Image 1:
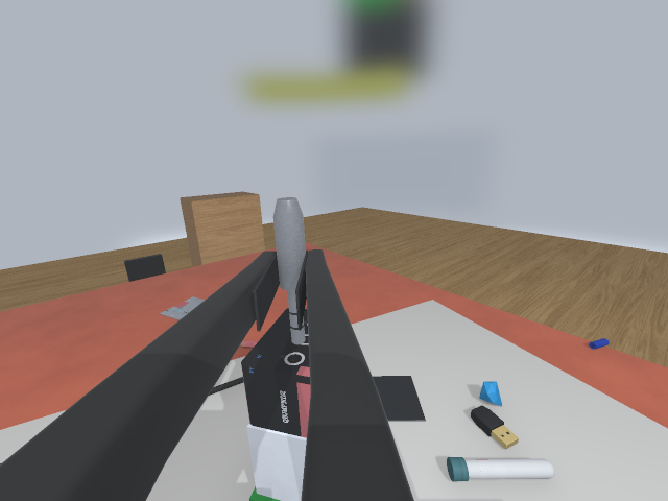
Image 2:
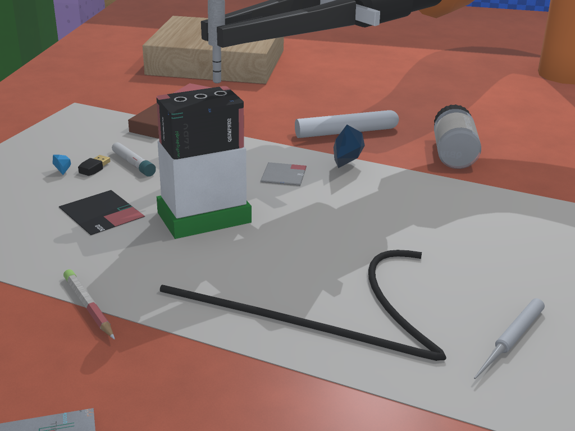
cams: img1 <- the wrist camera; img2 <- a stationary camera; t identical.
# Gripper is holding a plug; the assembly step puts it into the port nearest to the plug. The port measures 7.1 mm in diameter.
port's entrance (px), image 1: [294, 358]
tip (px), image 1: [298, 342]
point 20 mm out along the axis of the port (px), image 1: [291, 322]
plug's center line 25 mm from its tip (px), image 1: [294, 295]
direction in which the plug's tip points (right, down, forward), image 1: [0.03, 0.95, 0.32]
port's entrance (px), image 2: [220, 93]
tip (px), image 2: [217, 82]
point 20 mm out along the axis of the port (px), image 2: [220, 68]
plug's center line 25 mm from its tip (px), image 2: [216, 50]
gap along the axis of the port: 8.4 mm
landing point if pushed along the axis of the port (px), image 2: [217, 92]
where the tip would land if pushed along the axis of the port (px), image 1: [299, 356]

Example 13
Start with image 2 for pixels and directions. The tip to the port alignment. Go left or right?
right

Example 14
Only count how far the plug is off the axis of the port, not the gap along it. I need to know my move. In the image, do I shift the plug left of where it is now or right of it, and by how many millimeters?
Right of it, 2.4 mm

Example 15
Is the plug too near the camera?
No
